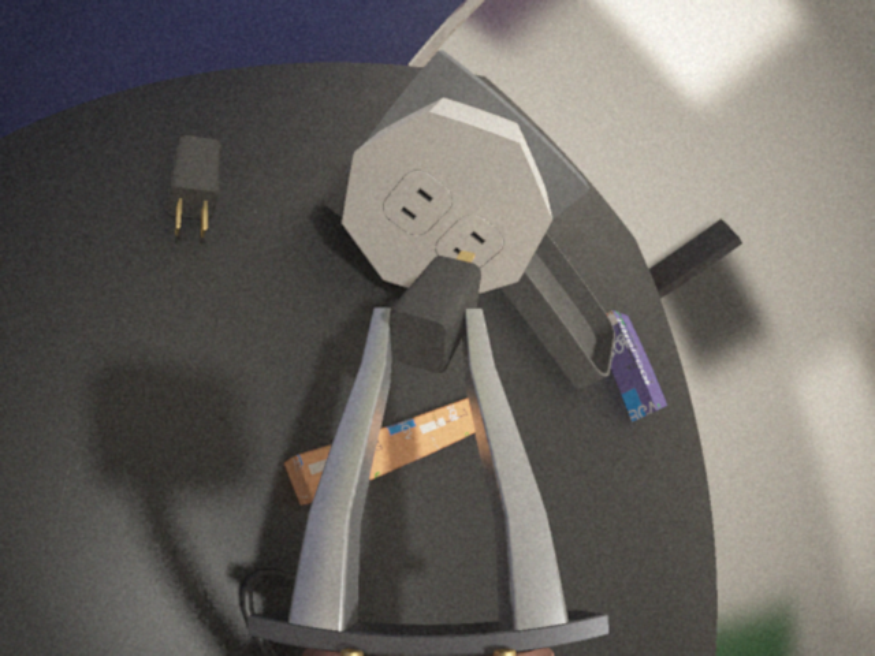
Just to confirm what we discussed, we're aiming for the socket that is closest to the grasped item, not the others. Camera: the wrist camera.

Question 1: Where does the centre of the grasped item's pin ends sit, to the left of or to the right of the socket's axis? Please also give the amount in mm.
1 mm right
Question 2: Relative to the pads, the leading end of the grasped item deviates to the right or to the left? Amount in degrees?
21 degrees right
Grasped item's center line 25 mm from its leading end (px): (450,291)
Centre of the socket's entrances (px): (468,245)
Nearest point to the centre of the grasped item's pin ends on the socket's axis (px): (466,260)
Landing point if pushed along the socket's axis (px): (469,249)
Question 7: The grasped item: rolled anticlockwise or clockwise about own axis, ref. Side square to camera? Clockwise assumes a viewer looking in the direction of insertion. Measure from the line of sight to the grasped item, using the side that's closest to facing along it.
Anticlockwise
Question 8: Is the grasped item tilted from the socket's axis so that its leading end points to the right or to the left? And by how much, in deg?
11 degrees right
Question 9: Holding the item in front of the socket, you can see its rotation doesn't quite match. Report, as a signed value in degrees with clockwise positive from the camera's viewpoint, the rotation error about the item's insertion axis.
-37 degrees
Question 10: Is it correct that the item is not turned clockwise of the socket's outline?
Yes
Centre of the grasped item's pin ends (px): (467,265)
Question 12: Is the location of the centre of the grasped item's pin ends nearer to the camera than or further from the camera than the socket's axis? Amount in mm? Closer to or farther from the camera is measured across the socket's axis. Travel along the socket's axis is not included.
2 mm further
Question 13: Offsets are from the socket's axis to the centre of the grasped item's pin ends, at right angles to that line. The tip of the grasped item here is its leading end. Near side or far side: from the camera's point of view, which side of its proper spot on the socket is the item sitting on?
Far side
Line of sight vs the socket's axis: 32 degrees
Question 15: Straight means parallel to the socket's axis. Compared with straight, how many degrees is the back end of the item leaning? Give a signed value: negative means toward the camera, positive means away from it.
-7°
